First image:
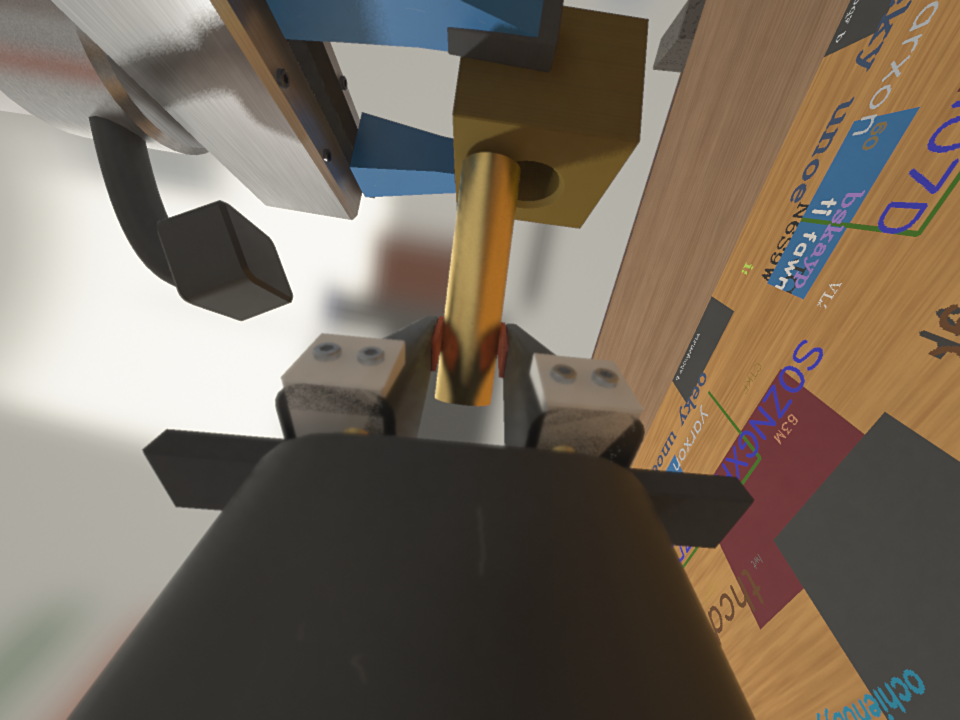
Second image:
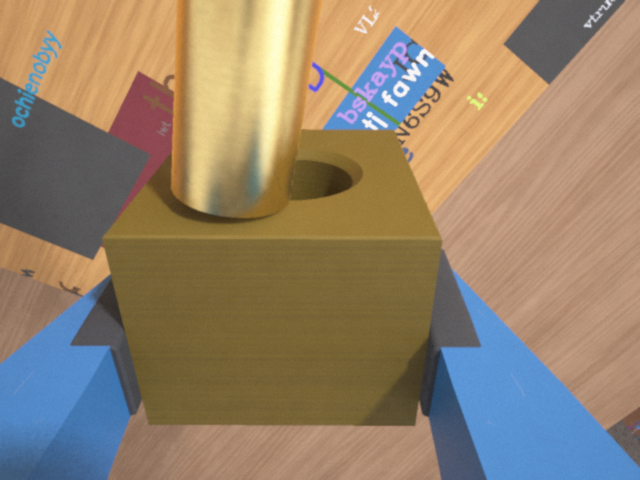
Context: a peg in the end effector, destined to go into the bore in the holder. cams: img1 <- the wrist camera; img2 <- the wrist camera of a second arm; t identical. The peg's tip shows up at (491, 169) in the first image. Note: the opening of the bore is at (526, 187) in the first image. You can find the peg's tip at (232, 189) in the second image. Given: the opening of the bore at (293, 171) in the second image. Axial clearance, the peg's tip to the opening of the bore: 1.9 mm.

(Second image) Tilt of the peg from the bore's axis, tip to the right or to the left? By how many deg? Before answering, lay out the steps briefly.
Tip at (232, 189)
20 mm back along its center line: (243, 71)
If it were straight, that would be at (220, 69)
The difference has a component of 22.9 px to the right
At about 6.63 px/mm, that's 22.9 / 6.63 = 3.5 mm
Its tail end leans asin(3.5 / 20) = 10° that way, so its tip points to the left
Answer: 10 degrees left
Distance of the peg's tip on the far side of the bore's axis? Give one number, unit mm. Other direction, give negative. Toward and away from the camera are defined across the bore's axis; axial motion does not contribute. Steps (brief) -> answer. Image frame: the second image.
The second image: tip at (232, 189), bore at (293, 171)
The first image: tip at (491, 169), bore at (526, 187)
Let g be the gap along the axis, d the offset away from the second image's camera, and s the offset to the right in the second image
s ≈ -11.4 mm
In the second image it looks -3.0 mm out along the axis: 0.93 g + 0.36 d + 0.02 s = -3.0
In the first image it looks -12.6 mm across the axis (right is positive): 1.0 d + 0.01 s = -12.6
Solving: g = 1.9 mm, d = -12.5 mm
Answer: -12.5
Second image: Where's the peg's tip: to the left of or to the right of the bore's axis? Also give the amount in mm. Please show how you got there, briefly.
Tip at (232, 189), bore at (293, 171)
Gap along the axis ≈ 1.9 mm
Pushed straight in, it lands at (233, 200)
Its miss has a component of 61.3 px to the left
Scale that way ≈ 5.38 px/mm
Offset = 61.3 / 5.38 = 11.4 mm
Answer: 11.4 mm left
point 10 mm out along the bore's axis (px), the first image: (523, 212)
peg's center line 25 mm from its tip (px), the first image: (482, 242)
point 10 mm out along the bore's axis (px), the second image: (291, 121)
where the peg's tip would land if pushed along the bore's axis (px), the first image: (492, 164)
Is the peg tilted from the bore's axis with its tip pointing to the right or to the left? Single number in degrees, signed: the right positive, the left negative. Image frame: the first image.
0
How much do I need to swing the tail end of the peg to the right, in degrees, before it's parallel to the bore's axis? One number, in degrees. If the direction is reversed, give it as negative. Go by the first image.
0
